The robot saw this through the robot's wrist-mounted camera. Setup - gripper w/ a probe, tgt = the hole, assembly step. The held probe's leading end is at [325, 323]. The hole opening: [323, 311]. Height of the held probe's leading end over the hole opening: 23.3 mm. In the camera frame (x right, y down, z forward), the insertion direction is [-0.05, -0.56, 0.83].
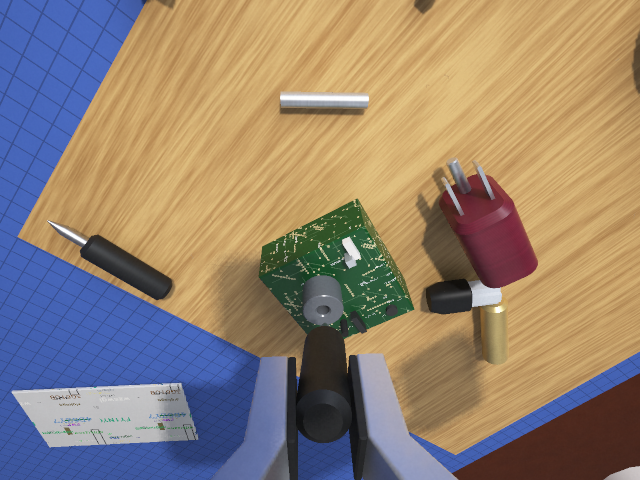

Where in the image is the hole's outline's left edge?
[316, 311]
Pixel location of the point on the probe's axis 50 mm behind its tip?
[323, 397]
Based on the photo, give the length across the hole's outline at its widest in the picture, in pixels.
13 px
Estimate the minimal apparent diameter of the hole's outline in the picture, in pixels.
9 px
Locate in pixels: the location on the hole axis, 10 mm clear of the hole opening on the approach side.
[324, 328]
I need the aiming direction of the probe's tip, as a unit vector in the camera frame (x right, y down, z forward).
[0.02, -0.14, 0.99]
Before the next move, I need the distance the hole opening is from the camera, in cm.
17.6 cm
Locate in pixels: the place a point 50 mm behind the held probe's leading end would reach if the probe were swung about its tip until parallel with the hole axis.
[336, 469]
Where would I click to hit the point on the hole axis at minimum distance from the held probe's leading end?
[326, 355]
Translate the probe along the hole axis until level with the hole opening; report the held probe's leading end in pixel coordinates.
[321, 280]
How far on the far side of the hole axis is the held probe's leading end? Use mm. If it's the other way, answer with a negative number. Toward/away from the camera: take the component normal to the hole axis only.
-16.6
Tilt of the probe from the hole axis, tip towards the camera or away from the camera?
away
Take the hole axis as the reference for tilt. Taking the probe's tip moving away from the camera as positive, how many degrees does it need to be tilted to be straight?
-26°
